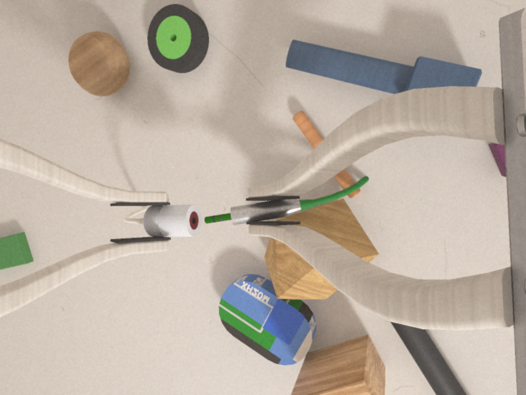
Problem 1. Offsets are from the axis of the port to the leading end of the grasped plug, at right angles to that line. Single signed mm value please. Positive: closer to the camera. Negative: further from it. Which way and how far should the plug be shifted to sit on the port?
6
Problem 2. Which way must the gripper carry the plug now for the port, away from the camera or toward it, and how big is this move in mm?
Toward the camera, 6 mm.
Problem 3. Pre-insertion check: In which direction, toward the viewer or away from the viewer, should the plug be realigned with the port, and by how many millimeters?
Toward the viewer, 6 mm
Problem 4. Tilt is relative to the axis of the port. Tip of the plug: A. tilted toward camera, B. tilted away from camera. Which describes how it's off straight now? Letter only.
A
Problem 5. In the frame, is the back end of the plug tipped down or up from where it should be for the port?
up
